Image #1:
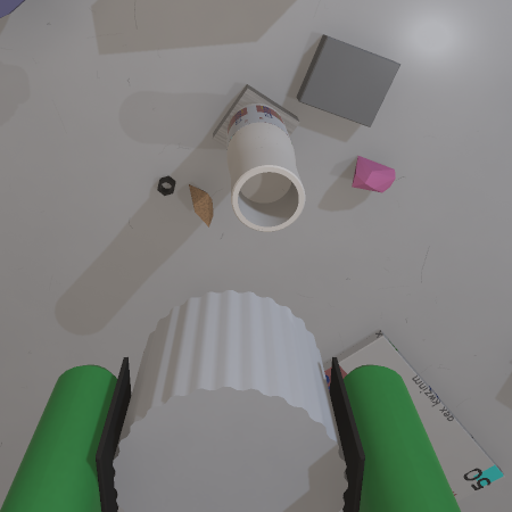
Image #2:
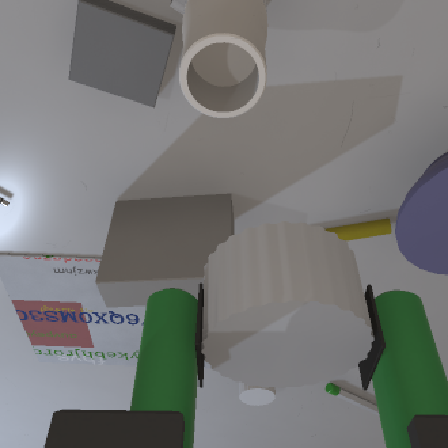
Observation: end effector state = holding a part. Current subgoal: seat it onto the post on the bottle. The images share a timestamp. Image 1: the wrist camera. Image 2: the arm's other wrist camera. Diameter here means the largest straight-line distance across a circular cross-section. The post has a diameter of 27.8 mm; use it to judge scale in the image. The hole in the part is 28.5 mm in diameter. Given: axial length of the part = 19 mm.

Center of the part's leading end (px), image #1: (231,368)
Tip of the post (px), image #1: (268,200)
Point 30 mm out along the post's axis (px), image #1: (277,250)
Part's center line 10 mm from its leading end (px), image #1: (230,421)
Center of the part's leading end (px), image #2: (279,275)
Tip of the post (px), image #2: (222,79)
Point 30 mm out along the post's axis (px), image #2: (220,131)
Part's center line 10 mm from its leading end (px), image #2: (282,312)
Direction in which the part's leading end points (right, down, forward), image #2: [0.00, -0.78, 0.63]
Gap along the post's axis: 75.5 mm
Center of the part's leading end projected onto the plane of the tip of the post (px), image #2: (265,101)
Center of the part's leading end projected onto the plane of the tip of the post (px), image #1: (231,181)
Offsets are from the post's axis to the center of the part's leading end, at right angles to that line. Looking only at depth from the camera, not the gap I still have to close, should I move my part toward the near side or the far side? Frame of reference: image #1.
Toward the far side.
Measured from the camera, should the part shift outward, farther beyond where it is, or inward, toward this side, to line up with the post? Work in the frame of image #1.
Outward
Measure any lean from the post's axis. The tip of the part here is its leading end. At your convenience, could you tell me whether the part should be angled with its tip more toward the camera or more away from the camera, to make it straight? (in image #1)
Toward
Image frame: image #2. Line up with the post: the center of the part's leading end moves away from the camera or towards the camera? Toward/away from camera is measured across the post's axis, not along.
Towards
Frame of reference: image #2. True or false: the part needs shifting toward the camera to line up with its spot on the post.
True
